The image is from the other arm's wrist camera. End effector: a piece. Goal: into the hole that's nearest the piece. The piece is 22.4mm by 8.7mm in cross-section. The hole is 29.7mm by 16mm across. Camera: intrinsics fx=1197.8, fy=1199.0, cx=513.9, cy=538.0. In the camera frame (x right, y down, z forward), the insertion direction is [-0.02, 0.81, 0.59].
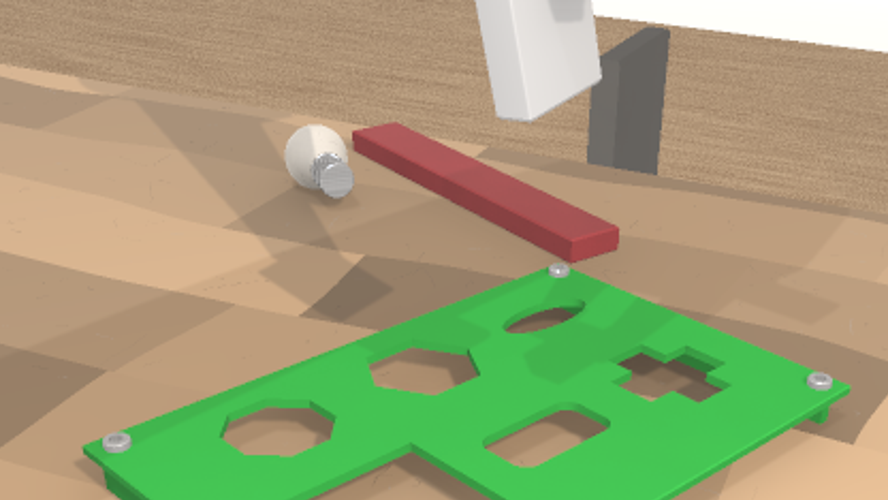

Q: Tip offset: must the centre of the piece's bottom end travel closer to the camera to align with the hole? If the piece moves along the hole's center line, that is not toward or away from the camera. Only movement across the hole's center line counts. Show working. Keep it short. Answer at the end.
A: Leading end at (550,101), hole at (547,432)
Gap along the axis ≈ 71.2 mm
Pushed straight in, it lands at (538,422)
Its miss has a component of 10.3 px farther from the camera
Scale that way ≈ 2.27 px/mm
Offset = 10.3 / 2.27 = 4.5 mm
So: Yes
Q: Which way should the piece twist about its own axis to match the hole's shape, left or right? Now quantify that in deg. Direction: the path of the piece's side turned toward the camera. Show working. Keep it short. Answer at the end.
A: Across its leading end, its midline runs from (535,99) to (566,102)
Matched to the hole, that would run from (537,99) to (564,103)
So it's rolled about 5° right
So: Left, 5 degrees
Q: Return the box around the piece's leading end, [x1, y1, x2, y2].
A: [500, 80, 599, 123]
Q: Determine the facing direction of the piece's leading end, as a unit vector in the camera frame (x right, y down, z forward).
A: [0.18, 0.78, 0.60]
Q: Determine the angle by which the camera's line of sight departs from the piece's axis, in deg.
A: 72 degrees
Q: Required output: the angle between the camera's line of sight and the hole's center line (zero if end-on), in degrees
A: 59 degrees
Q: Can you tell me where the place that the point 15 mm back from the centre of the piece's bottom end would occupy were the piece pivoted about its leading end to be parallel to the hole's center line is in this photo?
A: (554,18)
